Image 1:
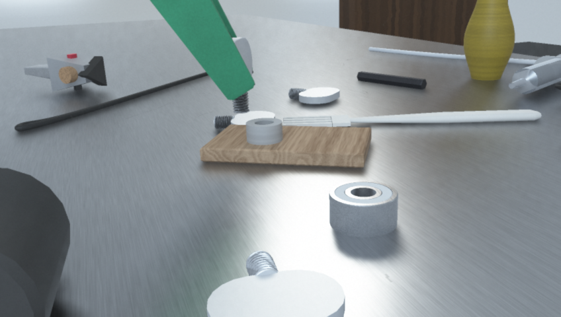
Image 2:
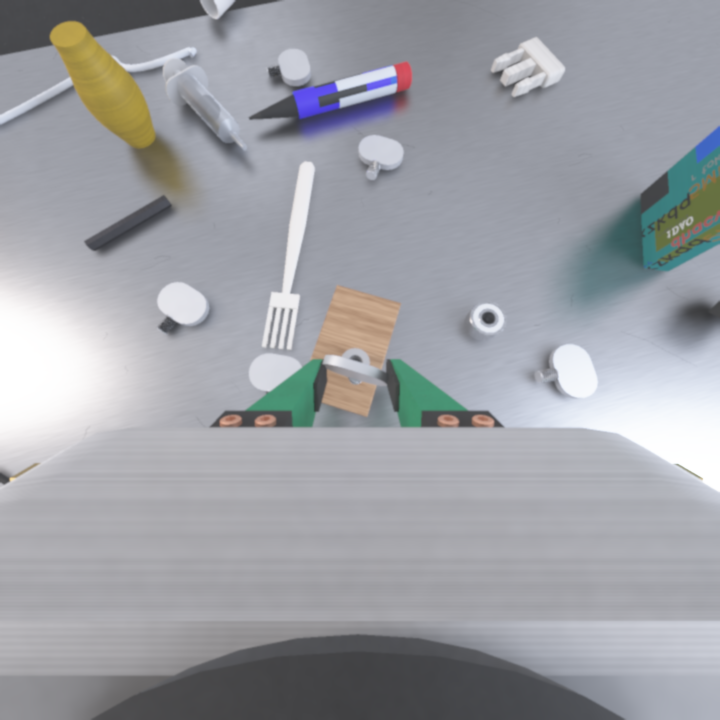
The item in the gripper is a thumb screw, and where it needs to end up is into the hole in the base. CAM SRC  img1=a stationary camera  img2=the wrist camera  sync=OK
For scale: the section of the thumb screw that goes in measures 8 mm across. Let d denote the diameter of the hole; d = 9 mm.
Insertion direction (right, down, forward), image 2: [0.00, 0.24, 0.97]

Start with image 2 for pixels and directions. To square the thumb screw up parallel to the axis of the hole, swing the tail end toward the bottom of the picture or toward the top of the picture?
Up

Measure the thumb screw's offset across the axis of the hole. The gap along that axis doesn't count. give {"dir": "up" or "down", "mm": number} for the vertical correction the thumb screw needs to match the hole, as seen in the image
{"dir": "up", "mm": 10.3}

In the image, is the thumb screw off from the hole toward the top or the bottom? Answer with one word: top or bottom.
bottom
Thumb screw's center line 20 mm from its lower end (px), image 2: (355, 371)
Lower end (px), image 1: (241, 111)
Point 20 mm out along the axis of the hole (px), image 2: (354, 353)

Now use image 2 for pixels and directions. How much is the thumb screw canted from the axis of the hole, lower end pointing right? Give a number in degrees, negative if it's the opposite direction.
0
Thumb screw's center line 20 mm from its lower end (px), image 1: (237, 69)
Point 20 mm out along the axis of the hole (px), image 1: (261, 80)
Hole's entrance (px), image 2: (355, 362)
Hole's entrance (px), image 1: (263, 122)
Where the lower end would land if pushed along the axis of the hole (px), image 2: (355, 379)
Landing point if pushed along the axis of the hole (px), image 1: (242, 123)
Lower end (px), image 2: (355, 377)

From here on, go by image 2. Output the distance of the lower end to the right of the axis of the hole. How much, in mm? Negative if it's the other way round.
0.4
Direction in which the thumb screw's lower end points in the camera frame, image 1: [0.07, 0.95, 0.32]
